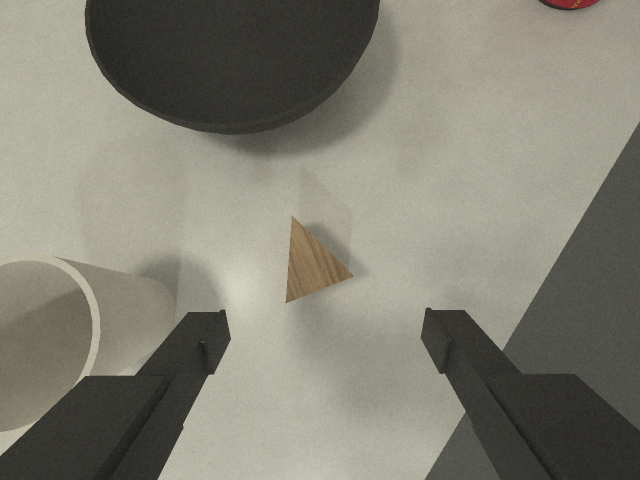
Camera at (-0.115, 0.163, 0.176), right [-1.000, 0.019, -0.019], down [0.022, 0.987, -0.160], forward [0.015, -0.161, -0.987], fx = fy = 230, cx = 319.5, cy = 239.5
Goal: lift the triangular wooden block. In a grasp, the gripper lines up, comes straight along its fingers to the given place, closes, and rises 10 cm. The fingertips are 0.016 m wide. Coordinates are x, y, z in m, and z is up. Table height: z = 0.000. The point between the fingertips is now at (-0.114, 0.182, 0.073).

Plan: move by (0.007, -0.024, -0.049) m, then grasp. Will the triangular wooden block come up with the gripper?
Yes.

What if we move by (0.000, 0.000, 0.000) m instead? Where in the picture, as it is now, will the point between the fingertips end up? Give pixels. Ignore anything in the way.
(325, 324)

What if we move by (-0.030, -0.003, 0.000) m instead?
(395, 314)
